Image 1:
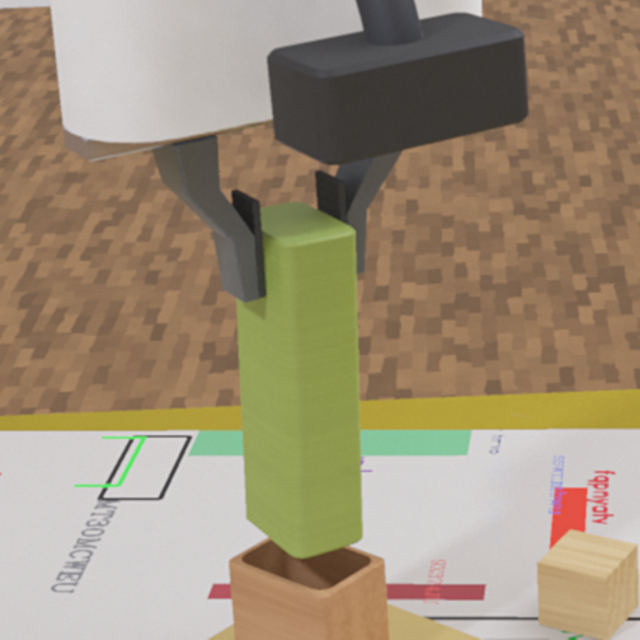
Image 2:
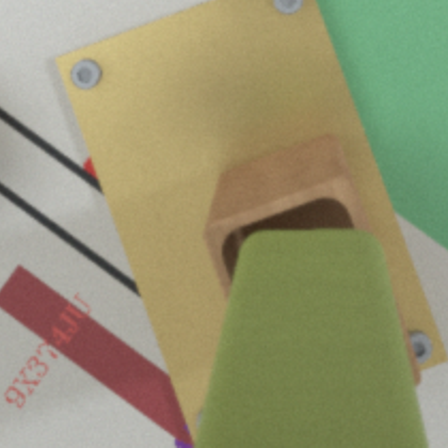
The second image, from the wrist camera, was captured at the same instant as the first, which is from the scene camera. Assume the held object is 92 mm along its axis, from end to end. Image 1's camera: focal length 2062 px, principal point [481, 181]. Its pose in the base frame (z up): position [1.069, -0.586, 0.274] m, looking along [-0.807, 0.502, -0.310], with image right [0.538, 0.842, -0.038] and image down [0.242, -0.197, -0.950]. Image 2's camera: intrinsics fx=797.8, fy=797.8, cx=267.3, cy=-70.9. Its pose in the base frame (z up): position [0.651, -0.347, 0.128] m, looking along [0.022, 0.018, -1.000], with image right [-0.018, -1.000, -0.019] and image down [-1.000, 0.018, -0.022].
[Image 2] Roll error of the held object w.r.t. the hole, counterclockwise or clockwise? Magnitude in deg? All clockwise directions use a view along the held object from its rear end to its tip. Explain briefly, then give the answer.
Across its tip, its midline runs from [247, 335] to [381, 334]
Matched to the hole, that would run from [251, 356] to [377, 312]
So it's rolled about 19° clockwise
Final answer: Clockwise, 19°
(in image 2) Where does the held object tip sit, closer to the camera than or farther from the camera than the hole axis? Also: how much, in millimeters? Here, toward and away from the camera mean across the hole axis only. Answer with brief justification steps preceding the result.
Image 2: tip at [314, 334], hole at [311, 306]
Image 1: tip at [304, 529], hole at [306, 559]
Let g be the gap along the axis, d the offset away from image 2's camera, and s the offset to the right in image 2
s ≈ 0.0 mm
In image 2 it looks 4.1 mm out along the axis: 0.41 g + 0.91 d = 4.1
In image 1 it looks 8.7 mm out along the axis: 0.88 g + 0.41 d - 0.23 s = 8.7
Solving: g = 9.9 mm, d = 0.1 mm
Final answer: Farther, 0.1 mm
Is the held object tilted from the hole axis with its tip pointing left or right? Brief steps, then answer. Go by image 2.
Tip at [314, 334]
20 mm back along its center line: [314, 406]
If it were straight, that would be at [319, 406]
The difference has a component of 5.5 px left
At about 7.38 px/mm, that's 5.5 / 7.38 = 0.7 mm
Its rear end leans asin(0.7 / 20) = 2° that way, so its tip points right
Final answer: Right
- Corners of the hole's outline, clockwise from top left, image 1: [235, 559], [290, 528], [377, 559], [322, 593]
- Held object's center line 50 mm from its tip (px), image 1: [298, 366]
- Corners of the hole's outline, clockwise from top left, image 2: [214, 236], [340, 189], [410, 378], [282, 424]
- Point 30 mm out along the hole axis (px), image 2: [320, 407]
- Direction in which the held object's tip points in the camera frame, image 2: [0.06, 0.02, 1.00]
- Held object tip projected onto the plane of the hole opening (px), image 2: [311, 307]
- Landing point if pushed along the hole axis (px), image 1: [306, 559]
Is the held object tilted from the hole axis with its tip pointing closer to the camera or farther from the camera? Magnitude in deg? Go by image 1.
Closer, 1°
